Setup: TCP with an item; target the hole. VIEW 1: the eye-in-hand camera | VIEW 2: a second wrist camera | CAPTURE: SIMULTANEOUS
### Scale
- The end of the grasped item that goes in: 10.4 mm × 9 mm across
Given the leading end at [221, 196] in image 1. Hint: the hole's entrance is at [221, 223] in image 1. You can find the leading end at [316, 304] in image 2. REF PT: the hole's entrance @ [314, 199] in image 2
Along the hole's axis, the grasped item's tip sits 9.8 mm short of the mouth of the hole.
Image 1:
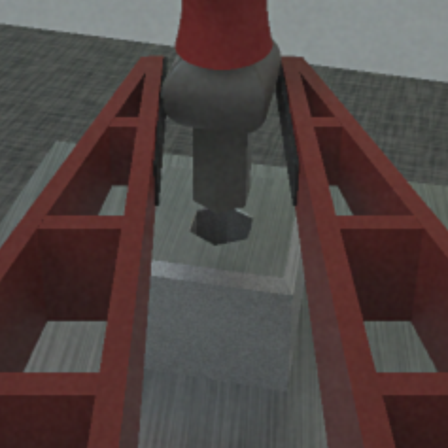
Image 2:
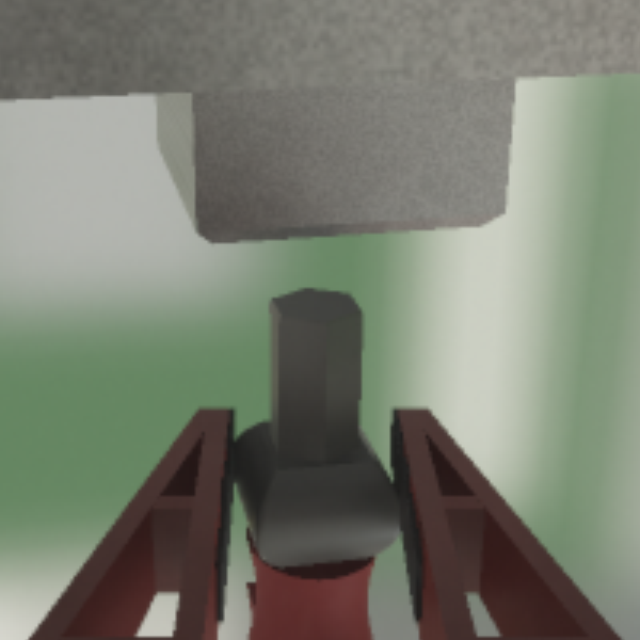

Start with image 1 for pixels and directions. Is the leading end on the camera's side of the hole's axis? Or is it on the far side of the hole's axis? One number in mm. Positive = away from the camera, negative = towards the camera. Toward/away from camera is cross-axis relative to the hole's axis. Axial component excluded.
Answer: -5.3
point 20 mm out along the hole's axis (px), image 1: [222, 127]
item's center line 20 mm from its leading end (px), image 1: [223, 91]
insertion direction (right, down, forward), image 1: [0.00, 0.91, 0.42]
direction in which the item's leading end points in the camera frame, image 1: [0.00, 0.91, 0.42]
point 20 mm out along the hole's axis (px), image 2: [312, 371]
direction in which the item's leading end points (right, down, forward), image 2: [0.00, -0.90, -0.43]
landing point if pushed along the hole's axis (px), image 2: [317, 214]
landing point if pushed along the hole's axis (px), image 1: [221, 242]
